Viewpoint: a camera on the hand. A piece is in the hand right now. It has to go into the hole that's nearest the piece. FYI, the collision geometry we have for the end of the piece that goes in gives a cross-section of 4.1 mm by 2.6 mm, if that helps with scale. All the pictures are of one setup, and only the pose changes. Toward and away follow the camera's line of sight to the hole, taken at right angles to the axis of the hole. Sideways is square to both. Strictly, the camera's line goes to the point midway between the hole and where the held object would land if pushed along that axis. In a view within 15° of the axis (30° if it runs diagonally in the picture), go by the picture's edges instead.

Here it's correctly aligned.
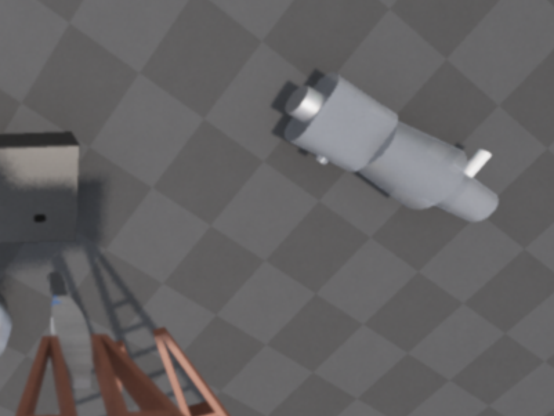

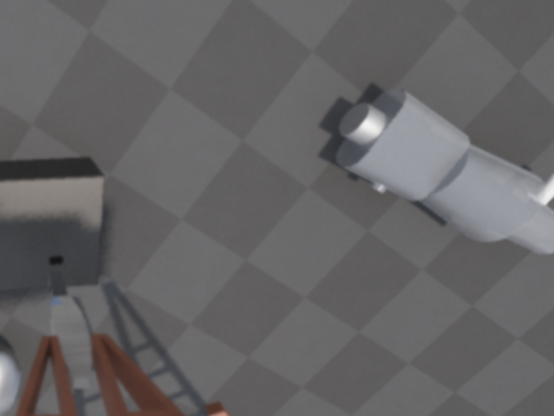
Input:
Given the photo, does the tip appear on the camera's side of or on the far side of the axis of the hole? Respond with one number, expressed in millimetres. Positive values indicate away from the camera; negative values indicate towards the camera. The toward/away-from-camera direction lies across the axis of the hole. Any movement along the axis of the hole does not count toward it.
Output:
-1.1
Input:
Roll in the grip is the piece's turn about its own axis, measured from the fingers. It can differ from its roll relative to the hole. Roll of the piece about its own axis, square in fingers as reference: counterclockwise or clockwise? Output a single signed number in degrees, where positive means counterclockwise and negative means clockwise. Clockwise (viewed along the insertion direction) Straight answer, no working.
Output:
2
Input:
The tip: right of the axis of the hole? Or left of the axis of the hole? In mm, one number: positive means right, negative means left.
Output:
-1.8
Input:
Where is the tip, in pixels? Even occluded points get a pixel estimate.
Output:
(54,276)

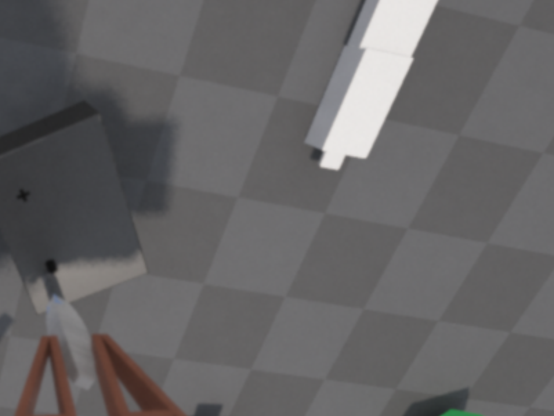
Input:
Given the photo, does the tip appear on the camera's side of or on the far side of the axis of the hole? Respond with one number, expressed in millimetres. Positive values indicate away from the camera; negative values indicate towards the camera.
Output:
3.1
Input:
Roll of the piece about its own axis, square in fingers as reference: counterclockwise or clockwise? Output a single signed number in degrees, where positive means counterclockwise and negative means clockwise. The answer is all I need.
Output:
-29
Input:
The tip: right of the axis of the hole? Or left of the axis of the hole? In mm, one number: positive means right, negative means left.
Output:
-1.5
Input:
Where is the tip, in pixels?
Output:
(49,278)

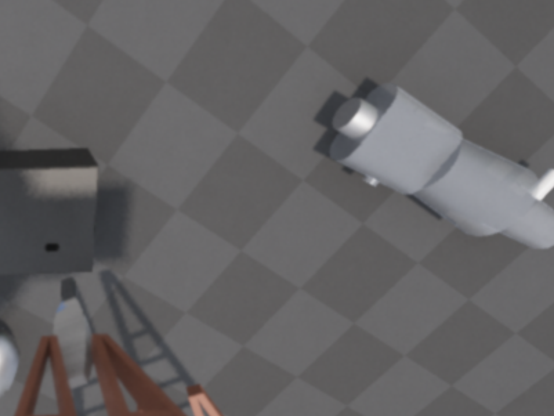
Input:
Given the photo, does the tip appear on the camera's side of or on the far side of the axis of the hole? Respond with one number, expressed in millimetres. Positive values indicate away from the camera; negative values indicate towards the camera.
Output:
2.2
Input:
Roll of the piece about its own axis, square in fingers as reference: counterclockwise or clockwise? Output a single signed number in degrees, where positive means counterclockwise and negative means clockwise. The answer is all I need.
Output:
23
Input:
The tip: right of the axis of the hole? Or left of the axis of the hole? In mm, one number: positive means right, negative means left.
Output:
1.8
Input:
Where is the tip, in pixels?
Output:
(67,282)

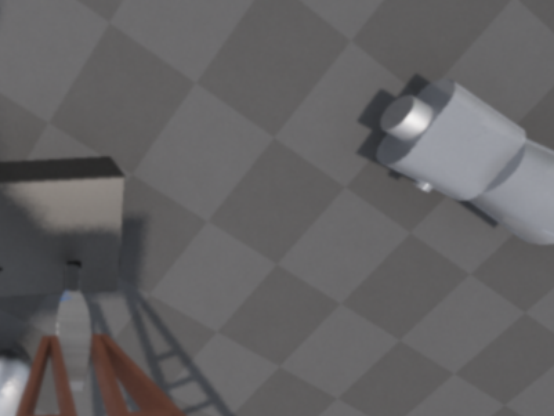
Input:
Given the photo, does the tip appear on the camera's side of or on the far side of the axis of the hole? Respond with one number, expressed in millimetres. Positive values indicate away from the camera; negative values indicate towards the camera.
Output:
-0.7
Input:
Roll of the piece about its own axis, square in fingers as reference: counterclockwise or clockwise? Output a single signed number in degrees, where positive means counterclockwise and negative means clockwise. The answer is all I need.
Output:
0
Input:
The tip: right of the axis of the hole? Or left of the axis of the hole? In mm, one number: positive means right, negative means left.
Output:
-0.9
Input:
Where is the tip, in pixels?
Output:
(71,268)

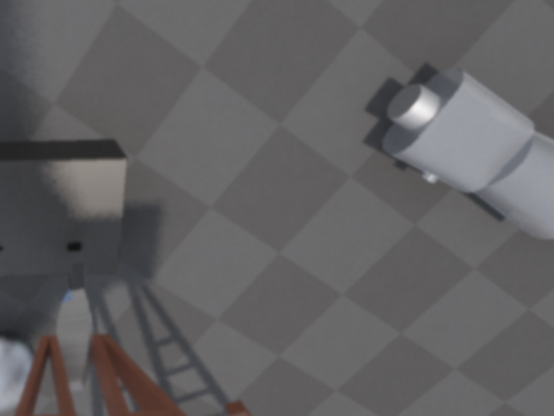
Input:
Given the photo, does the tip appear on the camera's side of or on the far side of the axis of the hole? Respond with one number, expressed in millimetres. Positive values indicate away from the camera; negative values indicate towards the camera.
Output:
3.0
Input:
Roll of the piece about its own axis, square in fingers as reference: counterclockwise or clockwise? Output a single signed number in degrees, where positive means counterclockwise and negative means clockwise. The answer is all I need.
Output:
14
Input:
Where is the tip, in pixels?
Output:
(77,267)
